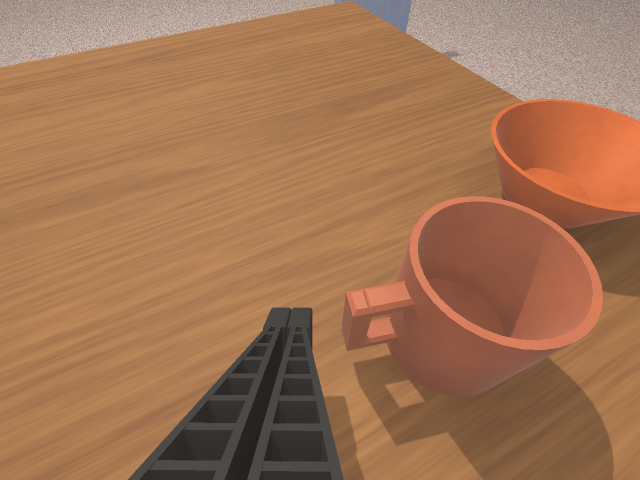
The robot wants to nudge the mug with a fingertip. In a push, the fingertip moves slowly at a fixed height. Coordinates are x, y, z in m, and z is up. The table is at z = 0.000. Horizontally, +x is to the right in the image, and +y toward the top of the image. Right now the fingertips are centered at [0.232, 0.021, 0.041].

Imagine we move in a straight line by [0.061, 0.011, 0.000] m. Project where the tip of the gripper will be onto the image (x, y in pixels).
[410, 306]

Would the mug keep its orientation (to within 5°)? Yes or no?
Yes
